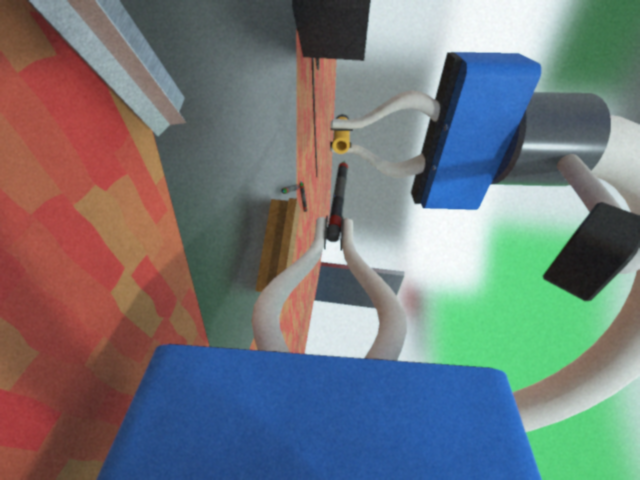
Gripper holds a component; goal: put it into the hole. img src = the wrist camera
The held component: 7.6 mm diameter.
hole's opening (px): (340, 146)
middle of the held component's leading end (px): (344, 161)
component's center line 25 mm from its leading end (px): (341, 177)
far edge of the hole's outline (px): (340, 151)
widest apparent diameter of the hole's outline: 10 px
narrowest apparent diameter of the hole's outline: 10 px
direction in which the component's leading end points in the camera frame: [0.13, -0.67, 0.73]
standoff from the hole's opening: 17.7 mm
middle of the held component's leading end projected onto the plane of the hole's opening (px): (344, 150)
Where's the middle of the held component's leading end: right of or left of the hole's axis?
right
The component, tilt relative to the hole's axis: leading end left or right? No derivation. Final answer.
right
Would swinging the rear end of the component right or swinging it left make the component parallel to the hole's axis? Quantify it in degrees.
3° right
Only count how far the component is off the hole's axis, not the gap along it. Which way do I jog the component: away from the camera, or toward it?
toward
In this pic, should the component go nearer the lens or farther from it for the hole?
Nearer
